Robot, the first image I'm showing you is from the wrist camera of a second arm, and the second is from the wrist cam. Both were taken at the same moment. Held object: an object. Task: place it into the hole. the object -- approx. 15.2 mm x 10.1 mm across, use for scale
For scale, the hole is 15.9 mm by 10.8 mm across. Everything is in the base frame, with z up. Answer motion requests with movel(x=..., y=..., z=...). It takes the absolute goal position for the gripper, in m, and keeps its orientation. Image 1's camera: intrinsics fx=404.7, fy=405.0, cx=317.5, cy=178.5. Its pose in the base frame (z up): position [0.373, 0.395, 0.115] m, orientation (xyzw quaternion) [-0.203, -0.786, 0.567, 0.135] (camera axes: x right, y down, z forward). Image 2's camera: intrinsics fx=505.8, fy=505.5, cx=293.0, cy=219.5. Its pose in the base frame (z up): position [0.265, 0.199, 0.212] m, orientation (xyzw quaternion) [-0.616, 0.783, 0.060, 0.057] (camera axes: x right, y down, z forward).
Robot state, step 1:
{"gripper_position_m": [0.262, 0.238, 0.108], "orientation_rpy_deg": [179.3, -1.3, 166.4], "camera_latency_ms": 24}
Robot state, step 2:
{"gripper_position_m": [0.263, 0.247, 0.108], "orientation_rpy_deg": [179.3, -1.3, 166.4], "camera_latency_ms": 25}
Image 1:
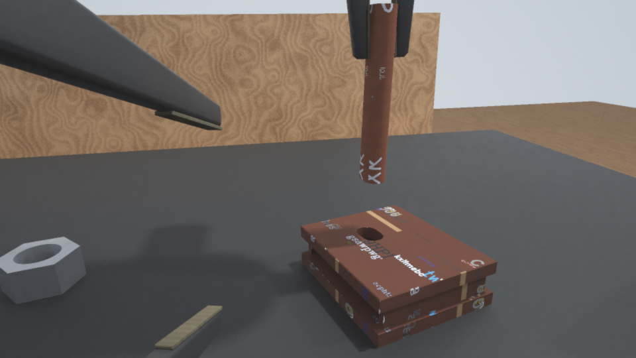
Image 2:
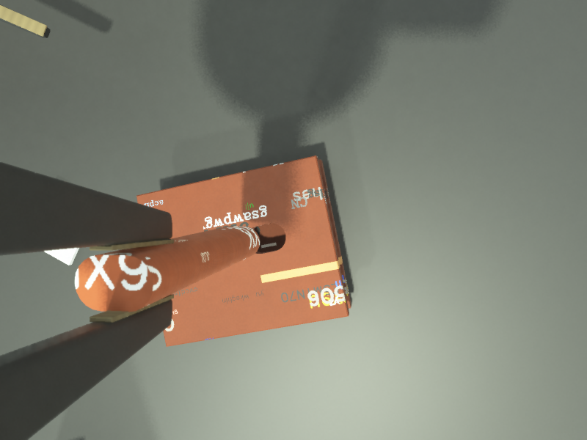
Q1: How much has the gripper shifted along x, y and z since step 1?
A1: [0.001, 0.009, 0.000]
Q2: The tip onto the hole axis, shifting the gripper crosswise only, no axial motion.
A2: movel(x=0.262, y=0.245, z=0.108)
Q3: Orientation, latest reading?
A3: [179.3, -1.3, 166.4]
